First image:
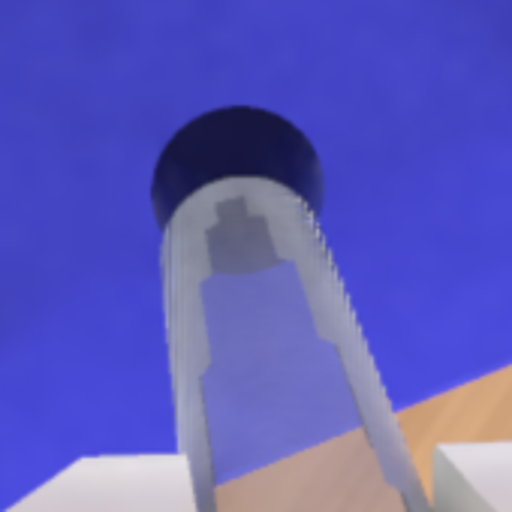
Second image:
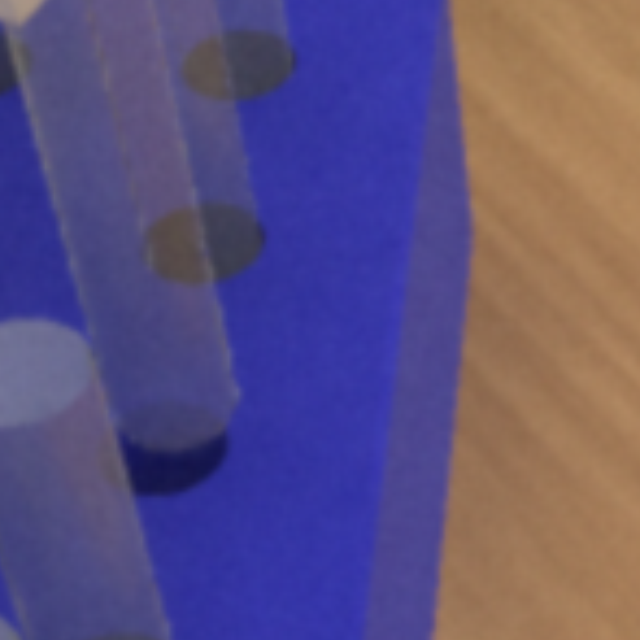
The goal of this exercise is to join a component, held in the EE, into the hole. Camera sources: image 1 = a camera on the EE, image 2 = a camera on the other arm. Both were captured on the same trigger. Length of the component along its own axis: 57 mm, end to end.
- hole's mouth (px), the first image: [237, 191]
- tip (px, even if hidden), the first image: [241, 253]
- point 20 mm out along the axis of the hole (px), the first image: [260, 289]
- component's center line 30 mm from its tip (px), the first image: [285, 436]
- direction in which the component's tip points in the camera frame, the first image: [0.00, -0.35, 0.94]
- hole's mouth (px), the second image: [162, 448]
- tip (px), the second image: [176, 410]
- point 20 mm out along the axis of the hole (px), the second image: [112, 253]
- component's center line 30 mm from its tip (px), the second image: [97, 88]
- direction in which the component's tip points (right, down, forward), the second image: [0.03, 0.62, 0.78]
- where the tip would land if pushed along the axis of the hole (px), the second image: [188, 457]
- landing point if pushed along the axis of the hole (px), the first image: [237, 230]
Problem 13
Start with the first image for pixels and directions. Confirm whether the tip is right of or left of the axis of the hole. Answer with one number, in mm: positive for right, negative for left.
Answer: -0.5
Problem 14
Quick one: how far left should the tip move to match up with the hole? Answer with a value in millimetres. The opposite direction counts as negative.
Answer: -0.5
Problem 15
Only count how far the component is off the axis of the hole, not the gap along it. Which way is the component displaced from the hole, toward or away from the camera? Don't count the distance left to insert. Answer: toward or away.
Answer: away
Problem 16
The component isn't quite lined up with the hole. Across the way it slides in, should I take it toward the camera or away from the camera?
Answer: toward
